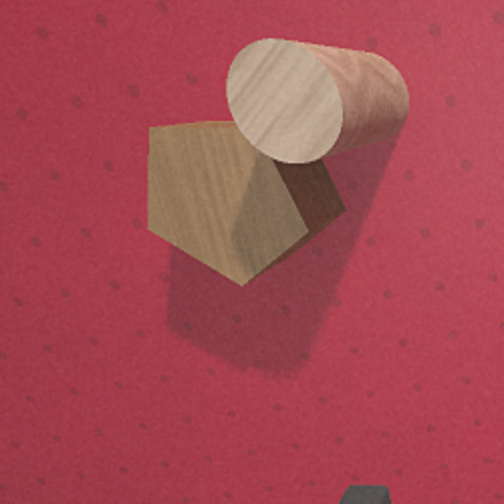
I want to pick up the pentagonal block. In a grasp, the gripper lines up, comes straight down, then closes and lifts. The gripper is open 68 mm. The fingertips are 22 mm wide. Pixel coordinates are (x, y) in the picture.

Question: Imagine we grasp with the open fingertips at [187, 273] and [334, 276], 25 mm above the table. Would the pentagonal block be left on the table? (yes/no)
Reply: yes
